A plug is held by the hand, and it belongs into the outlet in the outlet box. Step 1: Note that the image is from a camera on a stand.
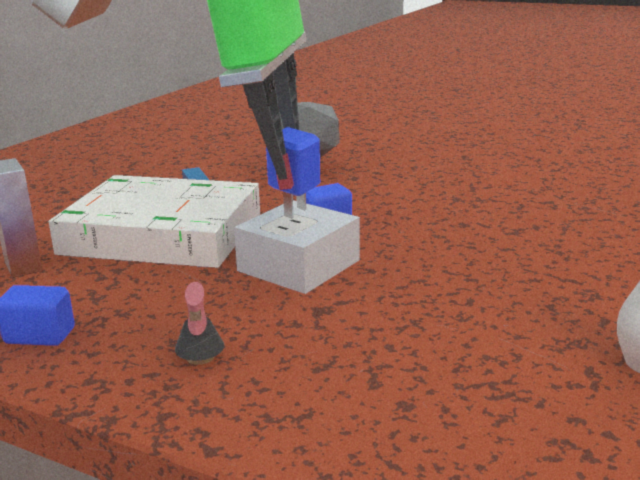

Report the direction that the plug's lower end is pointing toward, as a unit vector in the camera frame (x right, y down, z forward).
[0.02, 0.86, 0.51]
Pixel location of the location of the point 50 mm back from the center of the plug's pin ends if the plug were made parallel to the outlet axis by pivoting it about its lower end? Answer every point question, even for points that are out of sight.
[292, 134]
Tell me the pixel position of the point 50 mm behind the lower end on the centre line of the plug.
[292, 137]
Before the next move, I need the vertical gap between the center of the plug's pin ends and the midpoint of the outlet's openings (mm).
8 mm
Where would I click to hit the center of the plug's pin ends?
[295, 213]
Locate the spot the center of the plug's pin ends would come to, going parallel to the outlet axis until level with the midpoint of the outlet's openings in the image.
[295, 224]
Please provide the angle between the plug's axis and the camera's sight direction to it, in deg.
62°
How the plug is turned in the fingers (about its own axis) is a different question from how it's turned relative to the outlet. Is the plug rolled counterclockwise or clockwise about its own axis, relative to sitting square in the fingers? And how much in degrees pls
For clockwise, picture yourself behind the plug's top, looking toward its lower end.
Clockwise, 27°
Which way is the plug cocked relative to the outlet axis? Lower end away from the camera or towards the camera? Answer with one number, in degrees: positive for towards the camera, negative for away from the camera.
-7
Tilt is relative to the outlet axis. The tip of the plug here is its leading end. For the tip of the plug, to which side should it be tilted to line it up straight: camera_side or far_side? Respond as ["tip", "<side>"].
["tip", "camera_side"]
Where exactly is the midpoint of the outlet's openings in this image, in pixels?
[289, 224]
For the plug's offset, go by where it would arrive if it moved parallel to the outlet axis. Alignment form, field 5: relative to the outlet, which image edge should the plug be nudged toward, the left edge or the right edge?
Left edge
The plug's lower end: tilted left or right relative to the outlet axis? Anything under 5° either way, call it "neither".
neither
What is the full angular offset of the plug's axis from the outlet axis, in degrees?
7°
